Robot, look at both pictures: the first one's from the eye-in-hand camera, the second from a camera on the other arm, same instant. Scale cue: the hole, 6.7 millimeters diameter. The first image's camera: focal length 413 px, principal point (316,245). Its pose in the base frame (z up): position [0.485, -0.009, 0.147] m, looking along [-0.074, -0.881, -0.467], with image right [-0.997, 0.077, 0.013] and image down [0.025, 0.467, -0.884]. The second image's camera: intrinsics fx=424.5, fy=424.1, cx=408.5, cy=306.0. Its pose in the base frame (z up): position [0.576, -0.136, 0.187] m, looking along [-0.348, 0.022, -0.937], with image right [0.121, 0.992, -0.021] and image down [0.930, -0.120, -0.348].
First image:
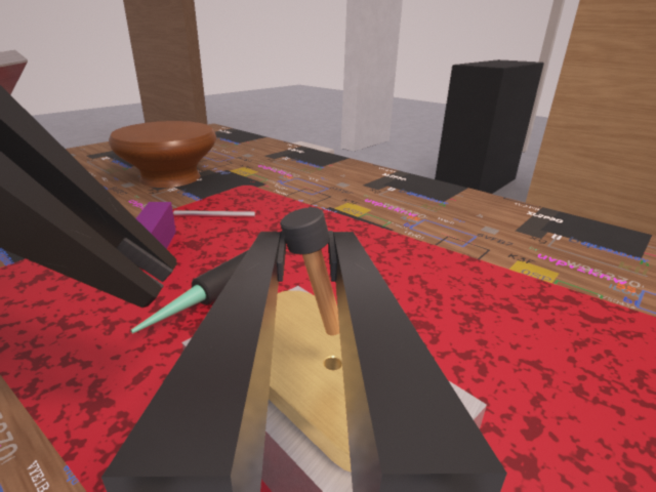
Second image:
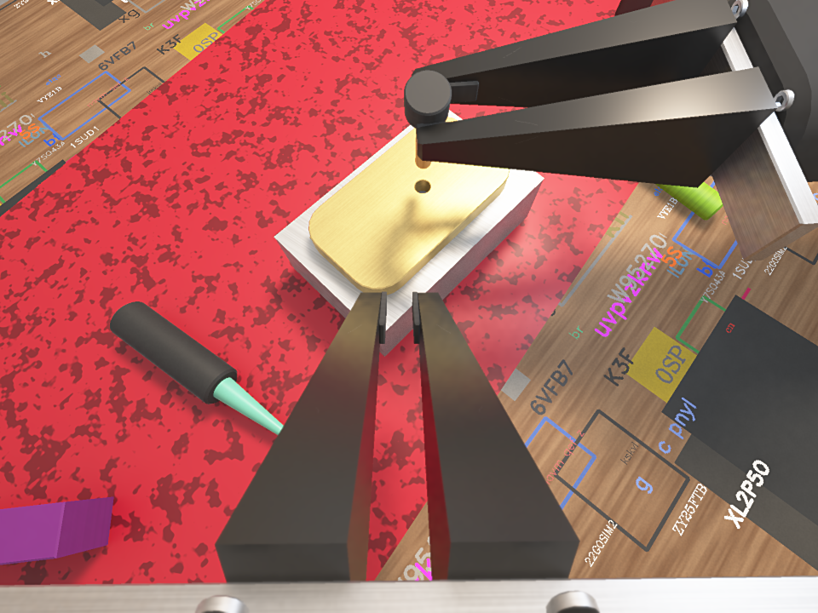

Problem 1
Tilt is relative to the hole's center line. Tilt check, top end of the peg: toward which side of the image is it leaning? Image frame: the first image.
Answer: Left
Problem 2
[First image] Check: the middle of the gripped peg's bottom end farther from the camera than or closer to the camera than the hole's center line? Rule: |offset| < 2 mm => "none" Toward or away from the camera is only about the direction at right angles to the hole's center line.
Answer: none
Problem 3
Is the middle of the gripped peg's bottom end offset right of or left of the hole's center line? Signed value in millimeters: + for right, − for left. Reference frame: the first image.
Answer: 0.1
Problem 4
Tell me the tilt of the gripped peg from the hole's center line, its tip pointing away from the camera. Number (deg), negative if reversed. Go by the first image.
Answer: 1.2
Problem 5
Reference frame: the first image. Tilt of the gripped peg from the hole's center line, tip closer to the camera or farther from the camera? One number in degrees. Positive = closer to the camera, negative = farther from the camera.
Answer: -1.2
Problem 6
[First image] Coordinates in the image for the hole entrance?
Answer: (332,363)
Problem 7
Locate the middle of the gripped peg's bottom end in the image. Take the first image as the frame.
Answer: (334,329)
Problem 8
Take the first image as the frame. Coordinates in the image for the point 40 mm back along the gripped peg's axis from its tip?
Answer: (304,228)
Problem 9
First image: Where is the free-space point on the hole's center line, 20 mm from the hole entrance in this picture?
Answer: (334,318)
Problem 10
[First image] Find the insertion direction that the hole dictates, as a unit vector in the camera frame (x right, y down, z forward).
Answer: [-0.01, 0.88, 0.47]
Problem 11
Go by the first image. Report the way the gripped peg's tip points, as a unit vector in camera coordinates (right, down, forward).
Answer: [0.24, 0.86, 0.46]
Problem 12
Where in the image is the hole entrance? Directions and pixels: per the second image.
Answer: (422,186)
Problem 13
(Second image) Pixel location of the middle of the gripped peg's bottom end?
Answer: (423,161)
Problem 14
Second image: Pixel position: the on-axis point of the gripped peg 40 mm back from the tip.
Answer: (427,100)
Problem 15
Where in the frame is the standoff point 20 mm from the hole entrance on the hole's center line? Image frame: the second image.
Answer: (423,153)
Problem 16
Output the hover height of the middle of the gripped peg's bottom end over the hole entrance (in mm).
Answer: 15.6 mm
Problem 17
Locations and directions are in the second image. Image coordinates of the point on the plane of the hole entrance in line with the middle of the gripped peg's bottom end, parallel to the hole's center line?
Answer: (422,186)
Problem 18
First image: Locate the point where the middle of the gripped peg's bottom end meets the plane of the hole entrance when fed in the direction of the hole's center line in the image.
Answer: (332,363)
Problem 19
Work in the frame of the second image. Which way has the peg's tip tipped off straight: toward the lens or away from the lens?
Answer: Away from the lens, by 14.8°.
